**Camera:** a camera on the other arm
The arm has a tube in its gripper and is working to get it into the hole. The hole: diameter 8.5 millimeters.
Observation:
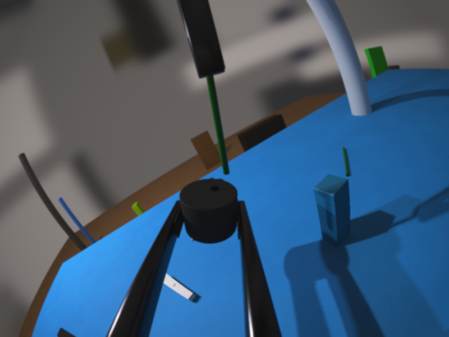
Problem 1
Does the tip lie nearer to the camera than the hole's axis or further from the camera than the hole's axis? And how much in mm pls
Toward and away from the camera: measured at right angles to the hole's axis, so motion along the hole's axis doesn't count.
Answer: Further, 3 mm

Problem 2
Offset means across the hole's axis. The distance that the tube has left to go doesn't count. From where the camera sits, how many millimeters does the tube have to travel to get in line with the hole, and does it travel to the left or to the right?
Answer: 9 mm, to the left

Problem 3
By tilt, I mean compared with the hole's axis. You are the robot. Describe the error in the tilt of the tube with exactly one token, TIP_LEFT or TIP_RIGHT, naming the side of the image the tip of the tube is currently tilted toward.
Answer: TIP_RIGHT

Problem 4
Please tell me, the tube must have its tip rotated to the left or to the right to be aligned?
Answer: To the left.

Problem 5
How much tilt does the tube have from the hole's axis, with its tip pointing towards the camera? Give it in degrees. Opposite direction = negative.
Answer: -4

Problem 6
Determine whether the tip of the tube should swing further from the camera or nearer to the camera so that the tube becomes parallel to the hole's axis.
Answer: Nearer

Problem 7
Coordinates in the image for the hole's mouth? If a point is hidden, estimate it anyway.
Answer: (215, 188)

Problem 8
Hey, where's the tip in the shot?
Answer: (226, 173)

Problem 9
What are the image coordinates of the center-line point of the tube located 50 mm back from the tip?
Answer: (215, 109)

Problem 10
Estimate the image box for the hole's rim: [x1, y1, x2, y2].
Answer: [210, 185, 220, 191]

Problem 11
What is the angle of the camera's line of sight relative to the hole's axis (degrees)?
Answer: 59°

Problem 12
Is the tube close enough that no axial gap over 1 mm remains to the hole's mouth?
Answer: No

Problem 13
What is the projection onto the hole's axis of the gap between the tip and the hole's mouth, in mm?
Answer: 11 mm

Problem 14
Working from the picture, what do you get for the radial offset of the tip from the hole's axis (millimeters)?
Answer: 10 mm

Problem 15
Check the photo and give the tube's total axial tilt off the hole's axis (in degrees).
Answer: 9°
